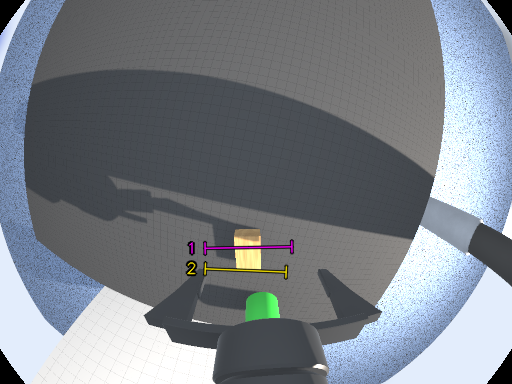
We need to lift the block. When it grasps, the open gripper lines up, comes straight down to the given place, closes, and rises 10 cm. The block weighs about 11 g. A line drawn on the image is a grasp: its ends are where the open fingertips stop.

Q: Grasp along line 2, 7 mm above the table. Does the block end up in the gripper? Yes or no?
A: No
